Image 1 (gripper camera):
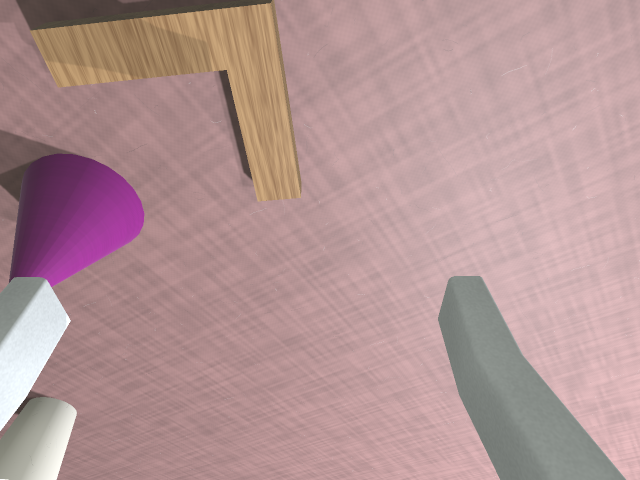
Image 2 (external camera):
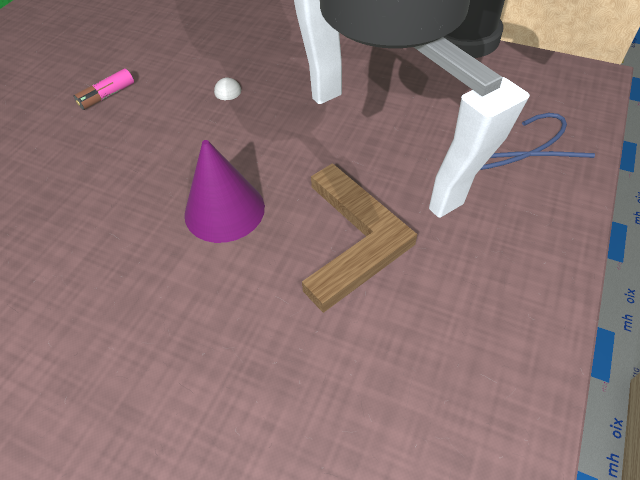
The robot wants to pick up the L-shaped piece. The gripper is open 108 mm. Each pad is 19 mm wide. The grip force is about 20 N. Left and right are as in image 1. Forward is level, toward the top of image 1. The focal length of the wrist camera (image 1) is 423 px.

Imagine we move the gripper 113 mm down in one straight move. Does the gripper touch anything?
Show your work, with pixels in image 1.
Path of the gripper's tip: (251, 300) to (279, 126)
Height above the table: 144 mm to 31 mm
Nothing is in the way.
Answer: No.
